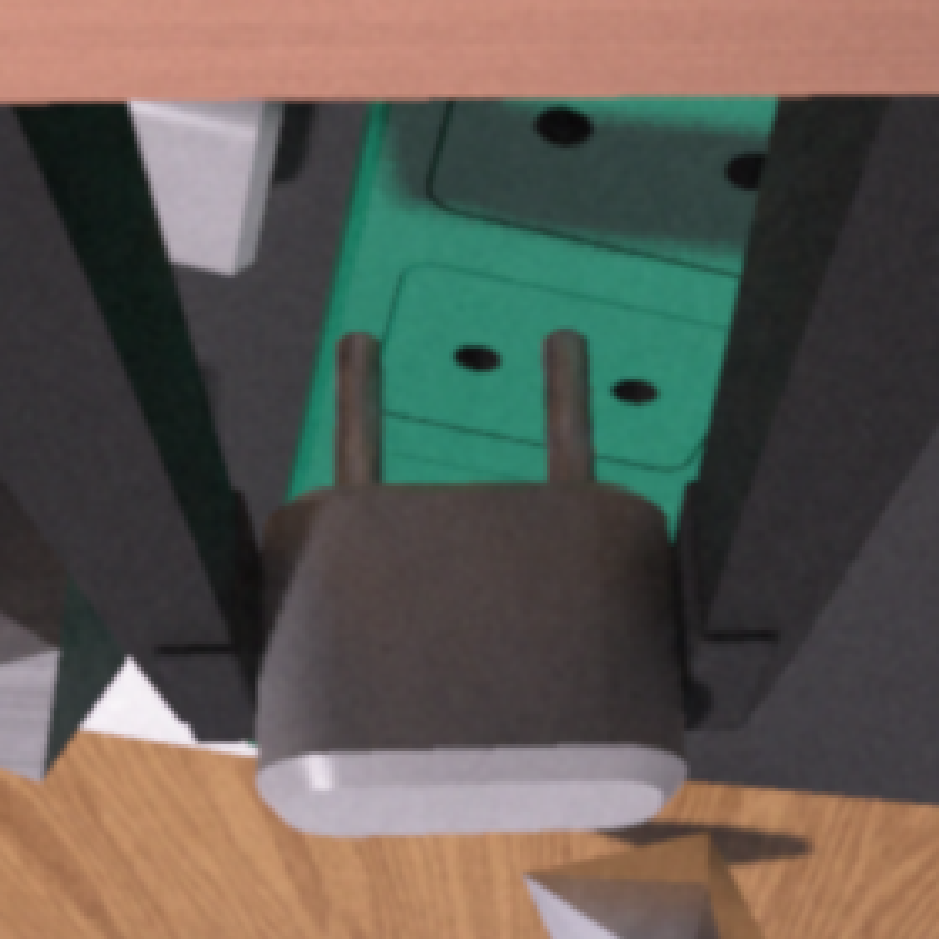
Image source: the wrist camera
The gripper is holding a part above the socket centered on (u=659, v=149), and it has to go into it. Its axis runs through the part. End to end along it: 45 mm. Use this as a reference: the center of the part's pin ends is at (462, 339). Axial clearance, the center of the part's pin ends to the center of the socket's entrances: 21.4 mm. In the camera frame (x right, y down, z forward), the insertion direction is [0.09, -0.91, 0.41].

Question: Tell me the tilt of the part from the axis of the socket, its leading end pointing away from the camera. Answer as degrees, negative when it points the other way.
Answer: -1.4
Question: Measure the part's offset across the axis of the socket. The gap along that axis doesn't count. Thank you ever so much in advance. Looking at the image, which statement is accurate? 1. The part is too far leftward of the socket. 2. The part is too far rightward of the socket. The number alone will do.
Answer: 1
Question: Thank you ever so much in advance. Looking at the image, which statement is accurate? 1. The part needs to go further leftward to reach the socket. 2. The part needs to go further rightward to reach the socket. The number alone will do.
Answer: 2
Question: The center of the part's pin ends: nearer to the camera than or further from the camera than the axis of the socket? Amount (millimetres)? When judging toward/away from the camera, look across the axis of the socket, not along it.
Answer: Further, 4 mm
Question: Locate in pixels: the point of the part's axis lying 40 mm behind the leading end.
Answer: (472, 749)
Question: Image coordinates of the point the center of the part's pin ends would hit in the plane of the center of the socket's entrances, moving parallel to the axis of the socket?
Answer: (487, 155)
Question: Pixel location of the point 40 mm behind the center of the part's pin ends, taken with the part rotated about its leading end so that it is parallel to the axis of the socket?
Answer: (407, 742)
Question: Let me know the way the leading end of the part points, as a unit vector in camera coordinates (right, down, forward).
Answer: [-0.04, -0.93, 0.38]
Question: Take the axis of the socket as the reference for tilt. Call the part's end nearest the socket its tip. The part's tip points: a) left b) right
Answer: a
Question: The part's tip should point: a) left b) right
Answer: b
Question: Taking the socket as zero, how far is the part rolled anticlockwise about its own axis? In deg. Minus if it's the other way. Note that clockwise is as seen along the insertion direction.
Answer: 11.5
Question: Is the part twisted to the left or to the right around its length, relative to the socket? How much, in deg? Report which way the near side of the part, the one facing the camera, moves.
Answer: Left, 11.5°
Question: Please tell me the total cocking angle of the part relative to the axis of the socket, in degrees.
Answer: 7.9°
